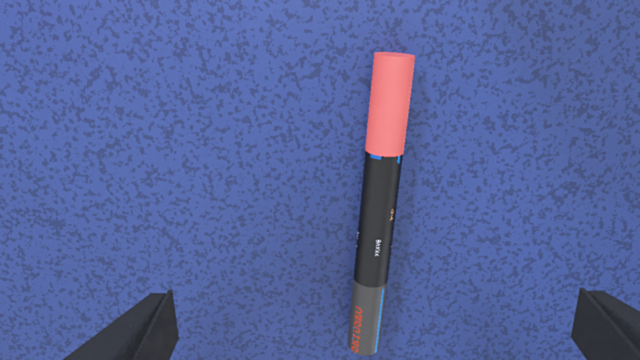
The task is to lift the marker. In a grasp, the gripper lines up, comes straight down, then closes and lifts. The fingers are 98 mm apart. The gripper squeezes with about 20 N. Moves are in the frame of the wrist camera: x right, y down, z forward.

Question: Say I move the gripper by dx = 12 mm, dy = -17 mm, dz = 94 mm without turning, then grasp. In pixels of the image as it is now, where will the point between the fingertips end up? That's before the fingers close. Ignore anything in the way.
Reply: (377, 216)

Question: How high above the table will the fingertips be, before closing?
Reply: 14 mm

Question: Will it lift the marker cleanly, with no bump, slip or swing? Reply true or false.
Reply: false

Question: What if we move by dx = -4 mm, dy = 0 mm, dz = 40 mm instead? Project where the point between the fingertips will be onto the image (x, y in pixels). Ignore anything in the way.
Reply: (348, 280)

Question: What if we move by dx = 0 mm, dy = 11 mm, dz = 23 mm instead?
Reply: (365, 329)

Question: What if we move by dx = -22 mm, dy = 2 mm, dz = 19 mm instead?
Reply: (289, 301)

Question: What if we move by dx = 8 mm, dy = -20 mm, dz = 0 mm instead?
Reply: (406, 232)

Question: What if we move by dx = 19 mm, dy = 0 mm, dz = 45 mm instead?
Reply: (415, 277)

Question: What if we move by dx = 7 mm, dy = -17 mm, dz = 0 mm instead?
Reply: (400, 245)

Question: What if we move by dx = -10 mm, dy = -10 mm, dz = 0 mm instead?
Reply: (332, 273)
